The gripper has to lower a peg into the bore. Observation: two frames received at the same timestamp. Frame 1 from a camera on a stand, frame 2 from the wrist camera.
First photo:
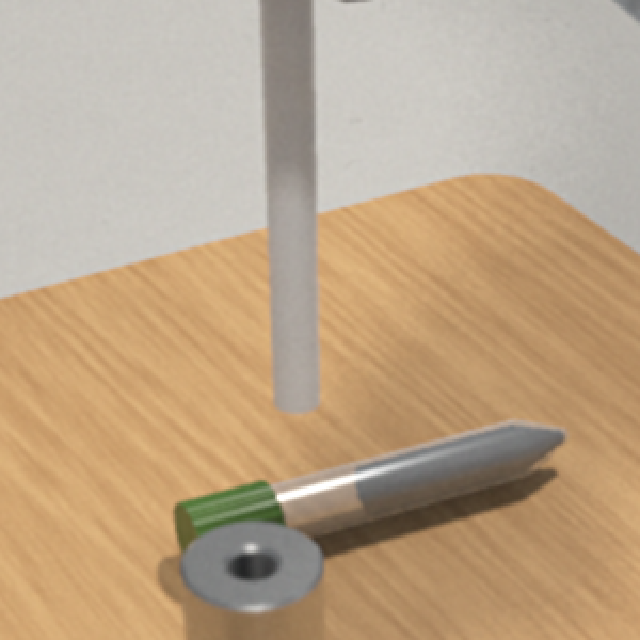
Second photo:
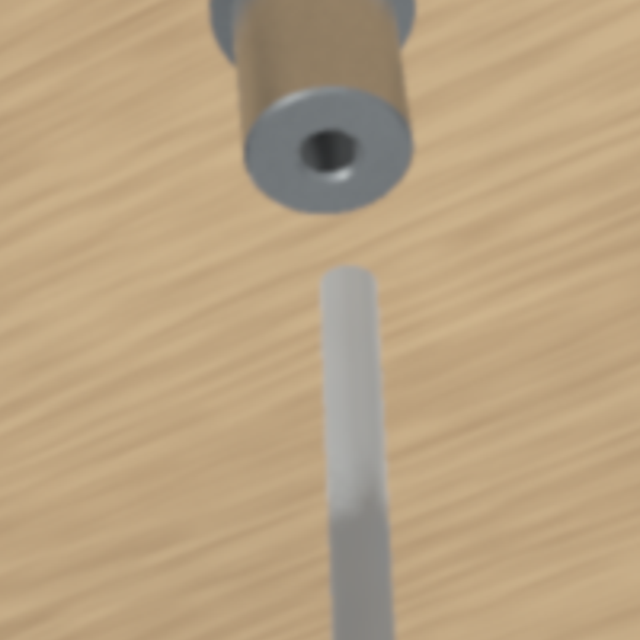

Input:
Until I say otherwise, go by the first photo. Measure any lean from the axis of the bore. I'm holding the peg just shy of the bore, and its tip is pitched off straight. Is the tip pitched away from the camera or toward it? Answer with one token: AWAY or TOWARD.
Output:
TOWARD

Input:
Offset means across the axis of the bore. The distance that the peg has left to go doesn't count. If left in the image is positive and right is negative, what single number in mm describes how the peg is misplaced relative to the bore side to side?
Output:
-5.0 mm

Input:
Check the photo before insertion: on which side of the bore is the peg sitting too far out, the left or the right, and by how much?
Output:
The right, 5.0 mm
